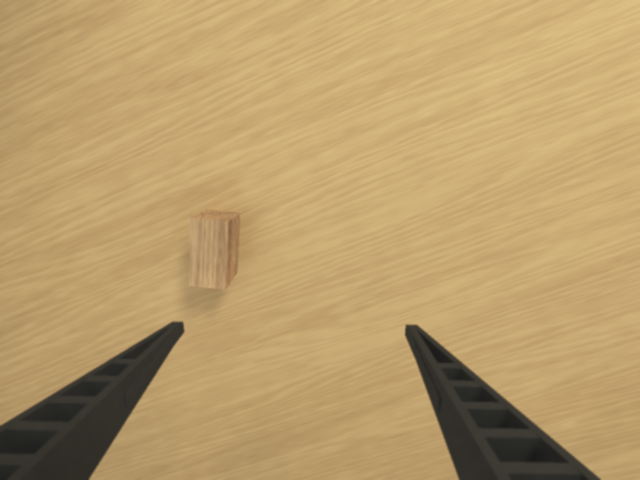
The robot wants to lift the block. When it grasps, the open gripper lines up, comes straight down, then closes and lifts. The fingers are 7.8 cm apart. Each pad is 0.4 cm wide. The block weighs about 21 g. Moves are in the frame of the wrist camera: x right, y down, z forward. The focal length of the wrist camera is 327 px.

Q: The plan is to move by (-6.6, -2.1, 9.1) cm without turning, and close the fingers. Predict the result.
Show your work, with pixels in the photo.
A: Open fingertips: (140, 255) and (263, 257)
Their height above the table: 3.7 cm
Way in: clear.
Between the pads: nothing. They close 0.6 cm short of it.
Answer: The fingers miss it, and close on air.
